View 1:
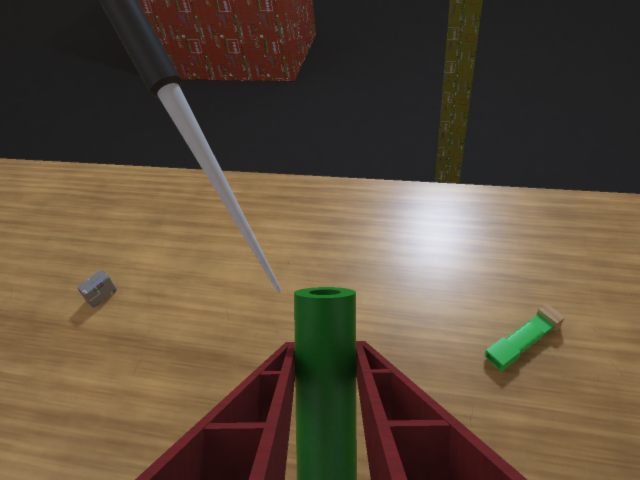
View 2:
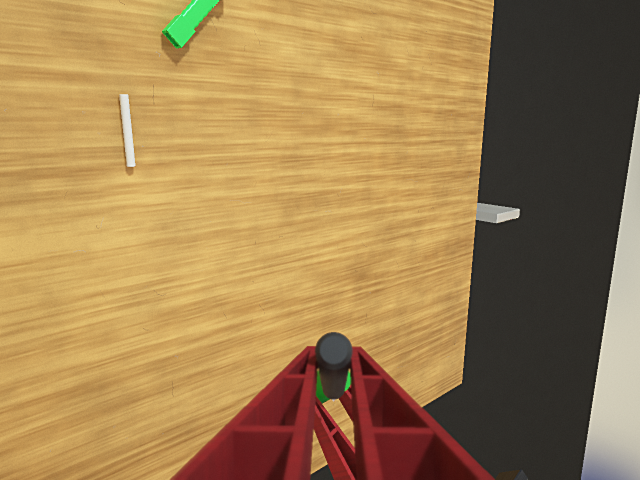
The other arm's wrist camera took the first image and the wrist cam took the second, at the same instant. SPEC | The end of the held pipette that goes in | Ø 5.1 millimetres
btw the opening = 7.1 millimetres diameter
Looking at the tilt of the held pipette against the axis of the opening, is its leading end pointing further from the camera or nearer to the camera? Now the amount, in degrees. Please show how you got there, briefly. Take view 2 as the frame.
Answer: Leading end at (333, 400)
50 mm back along its center line: (333, 388)
If it were straight, that would be at (401, 363)
The difference has a component of 59.0 px nearer to the camera
At about 2.35 px/mm, that's 59.0 / 2.35 = 25.1 mm
Its tail end leans asin(25.1 / 50) = 30° that way, so its leading end points further from the camera
Final answer: 30° further
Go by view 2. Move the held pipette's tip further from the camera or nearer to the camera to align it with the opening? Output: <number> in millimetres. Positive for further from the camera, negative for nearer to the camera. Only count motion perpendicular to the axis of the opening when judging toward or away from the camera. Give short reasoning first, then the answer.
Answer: View 2: leading end at (333, 400), opening at (337, 376)
View 1: leading end at (279, 291), opening at (324, 292)
Let g be the gap along the axis, d the offset away from view 2's camera, and s the offset downward in view 2
s ≈ 7.6 mm
In view 2 it looks -6.3 mm out along the axis: 0.56 g + 0.83 d - 0.02 s = -6.3
In view 1 it looks 0.3 mm out along the axis: 0.98 g - 0.03 d - 0.17 s = 0.3
Solving: g = 1.4 mm, d = -8.3 mm
Final answer: 8.3
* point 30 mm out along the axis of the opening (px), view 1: (323, 154)
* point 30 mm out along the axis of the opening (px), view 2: (374, 354)
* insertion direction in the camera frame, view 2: [-0.45, 0.49, 0.74]
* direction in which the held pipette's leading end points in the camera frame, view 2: [0.02, 0.37, 0.93]
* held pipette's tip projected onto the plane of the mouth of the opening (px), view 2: (332, 401)
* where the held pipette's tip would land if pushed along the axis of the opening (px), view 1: (279, 297)
